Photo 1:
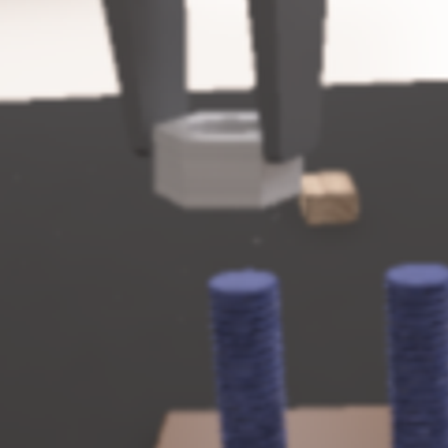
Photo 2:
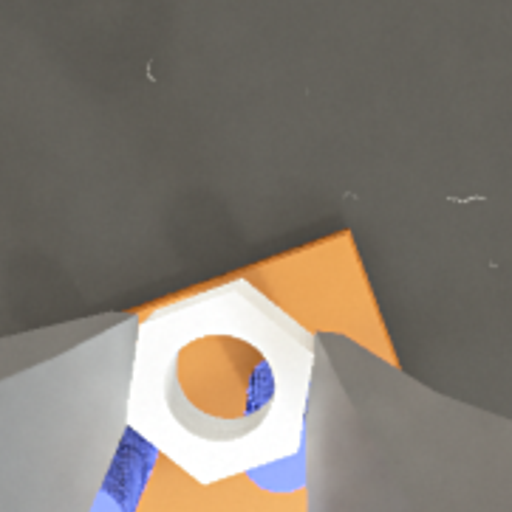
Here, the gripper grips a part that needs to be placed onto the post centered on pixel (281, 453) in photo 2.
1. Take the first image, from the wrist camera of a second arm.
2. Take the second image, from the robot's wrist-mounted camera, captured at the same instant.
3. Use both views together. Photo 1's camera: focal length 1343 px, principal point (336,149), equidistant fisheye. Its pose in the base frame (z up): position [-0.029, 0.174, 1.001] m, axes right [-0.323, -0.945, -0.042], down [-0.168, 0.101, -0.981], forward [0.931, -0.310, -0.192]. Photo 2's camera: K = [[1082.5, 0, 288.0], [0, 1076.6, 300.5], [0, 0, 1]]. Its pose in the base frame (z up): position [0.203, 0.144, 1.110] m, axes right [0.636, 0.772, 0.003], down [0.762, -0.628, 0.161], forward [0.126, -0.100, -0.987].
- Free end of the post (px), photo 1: (243,280)
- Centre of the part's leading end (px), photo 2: (228,368)
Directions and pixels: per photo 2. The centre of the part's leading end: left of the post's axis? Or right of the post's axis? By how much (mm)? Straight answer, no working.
8.4 mm left
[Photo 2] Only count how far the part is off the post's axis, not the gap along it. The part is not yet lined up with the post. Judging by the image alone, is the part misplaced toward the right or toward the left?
Toward the left
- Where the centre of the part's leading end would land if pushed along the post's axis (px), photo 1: (236,313)
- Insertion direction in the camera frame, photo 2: [0.00, -0.16, 0.99]
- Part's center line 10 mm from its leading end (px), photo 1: (227,144)
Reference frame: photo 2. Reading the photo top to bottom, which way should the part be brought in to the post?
Toward the bottom
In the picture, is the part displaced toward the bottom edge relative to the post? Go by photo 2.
No
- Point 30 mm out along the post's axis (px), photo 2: (280,510)
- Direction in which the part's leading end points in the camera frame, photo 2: [0.04, -0.15, 0.99]
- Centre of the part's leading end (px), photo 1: (228,192)
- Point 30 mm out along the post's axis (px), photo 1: (235,148)
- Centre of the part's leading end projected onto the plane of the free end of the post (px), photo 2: (235,337)
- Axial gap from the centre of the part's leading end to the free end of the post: 25.5 mm
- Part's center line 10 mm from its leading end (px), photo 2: (221,382)
